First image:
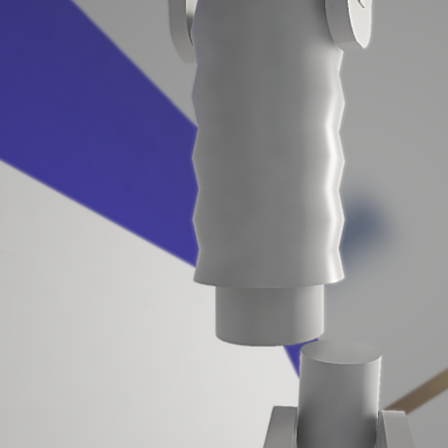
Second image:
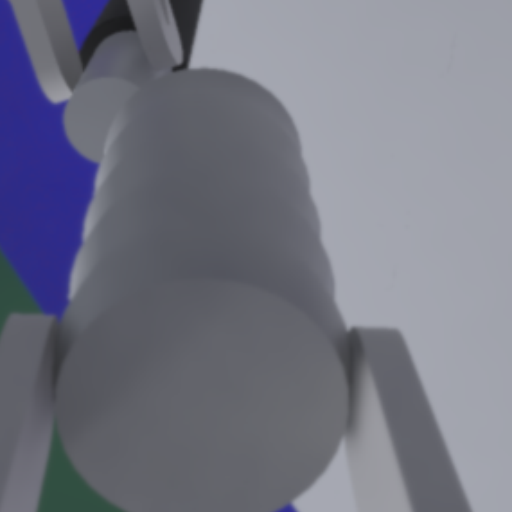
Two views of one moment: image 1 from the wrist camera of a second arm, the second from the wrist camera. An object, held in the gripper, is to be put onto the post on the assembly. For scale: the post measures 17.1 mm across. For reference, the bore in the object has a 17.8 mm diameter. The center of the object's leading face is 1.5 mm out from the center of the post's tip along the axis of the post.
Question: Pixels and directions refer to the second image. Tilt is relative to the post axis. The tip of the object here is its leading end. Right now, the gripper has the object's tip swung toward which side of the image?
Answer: Left
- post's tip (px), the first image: x=341, y=350
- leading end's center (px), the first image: x=270, y=332
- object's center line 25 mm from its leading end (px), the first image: x=270, y=221
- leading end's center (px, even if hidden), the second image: x=203, y=131
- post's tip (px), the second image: x=110, y=121
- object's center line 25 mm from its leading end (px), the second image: x=203, y=198
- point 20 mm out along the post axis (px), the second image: x=90, y=170
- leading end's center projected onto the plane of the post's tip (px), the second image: x=203, y=128
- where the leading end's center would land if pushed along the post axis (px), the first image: x=270, y=339
